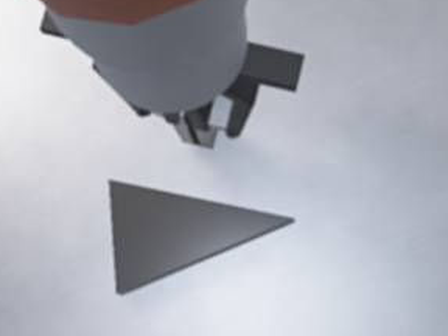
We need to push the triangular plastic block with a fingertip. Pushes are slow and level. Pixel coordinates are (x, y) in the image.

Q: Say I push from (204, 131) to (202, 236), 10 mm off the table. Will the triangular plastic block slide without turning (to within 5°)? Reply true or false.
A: false
